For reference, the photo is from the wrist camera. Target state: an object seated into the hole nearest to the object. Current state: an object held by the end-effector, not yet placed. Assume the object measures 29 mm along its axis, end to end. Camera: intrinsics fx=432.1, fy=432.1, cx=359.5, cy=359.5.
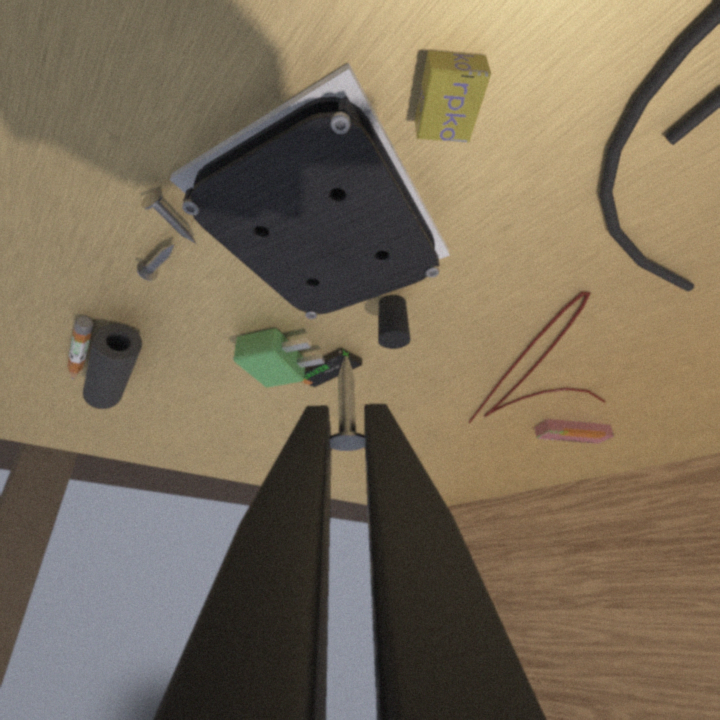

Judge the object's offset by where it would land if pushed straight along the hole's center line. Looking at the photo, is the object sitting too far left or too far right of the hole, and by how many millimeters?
Too far right, 4.2 mm

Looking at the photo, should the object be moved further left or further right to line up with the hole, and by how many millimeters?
Further left, 4.2 mm

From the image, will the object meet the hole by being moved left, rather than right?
Yes

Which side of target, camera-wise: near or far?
Near.

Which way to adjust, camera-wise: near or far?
Far.

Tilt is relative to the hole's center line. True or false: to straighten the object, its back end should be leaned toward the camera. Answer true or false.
false
